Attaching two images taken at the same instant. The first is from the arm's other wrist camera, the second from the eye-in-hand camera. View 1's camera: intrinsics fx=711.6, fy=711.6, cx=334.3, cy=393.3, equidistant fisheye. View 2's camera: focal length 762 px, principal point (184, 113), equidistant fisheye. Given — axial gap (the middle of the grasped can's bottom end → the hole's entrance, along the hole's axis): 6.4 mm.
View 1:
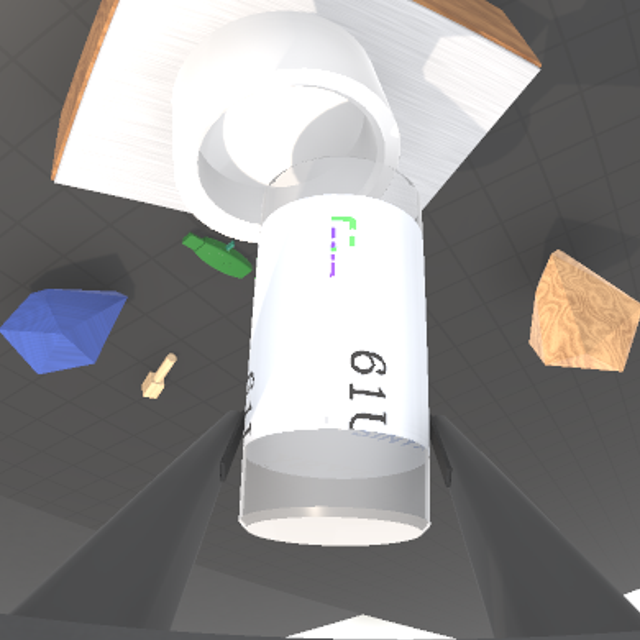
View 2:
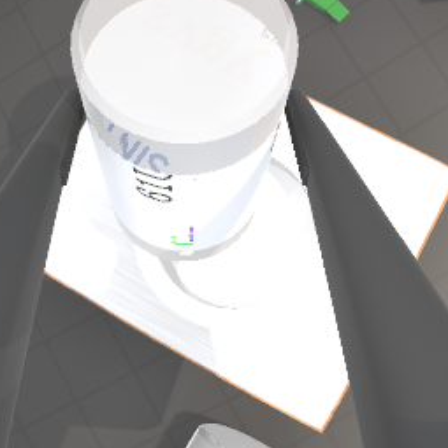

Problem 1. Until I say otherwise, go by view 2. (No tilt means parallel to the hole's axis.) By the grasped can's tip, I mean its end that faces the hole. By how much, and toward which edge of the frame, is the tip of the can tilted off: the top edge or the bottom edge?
11° toward the bottom edge
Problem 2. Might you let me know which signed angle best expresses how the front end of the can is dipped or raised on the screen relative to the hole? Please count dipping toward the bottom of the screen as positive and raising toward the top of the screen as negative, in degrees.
+11°
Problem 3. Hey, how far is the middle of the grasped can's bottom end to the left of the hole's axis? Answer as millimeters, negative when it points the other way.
15
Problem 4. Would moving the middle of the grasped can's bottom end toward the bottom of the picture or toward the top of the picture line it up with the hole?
Down
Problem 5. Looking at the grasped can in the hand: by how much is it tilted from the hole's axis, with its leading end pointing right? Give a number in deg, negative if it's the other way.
-11
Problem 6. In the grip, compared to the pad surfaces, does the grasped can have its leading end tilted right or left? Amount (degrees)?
0°
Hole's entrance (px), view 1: (289, 165)
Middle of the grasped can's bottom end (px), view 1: (341, 201)
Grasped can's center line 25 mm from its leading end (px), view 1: (340, 270)
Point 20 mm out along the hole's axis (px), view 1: (298, 209)
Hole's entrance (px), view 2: (232, 227)
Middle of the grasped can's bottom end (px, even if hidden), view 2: (184, 192)
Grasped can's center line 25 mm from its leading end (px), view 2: (184, 165)
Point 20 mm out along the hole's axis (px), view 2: (223, 221)
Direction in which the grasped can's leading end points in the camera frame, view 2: [0.00, 0.42, 0.91]
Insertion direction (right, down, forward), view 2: [0.20, 0.24, 0.95]
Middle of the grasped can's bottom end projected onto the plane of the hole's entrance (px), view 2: (188, 194)
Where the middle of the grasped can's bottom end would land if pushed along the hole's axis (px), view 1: (338, 188)
